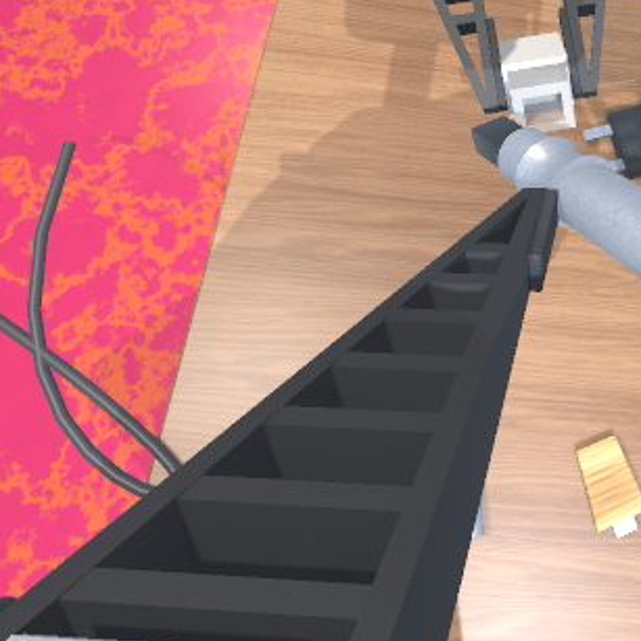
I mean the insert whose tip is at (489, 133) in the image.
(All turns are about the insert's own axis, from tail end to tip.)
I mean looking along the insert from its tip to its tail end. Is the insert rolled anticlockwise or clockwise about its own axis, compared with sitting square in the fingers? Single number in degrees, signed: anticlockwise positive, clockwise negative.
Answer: -11
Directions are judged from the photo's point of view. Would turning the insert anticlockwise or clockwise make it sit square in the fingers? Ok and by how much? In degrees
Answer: 11 degrees clockwise
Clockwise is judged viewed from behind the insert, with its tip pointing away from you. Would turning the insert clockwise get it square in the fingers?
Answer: Yes
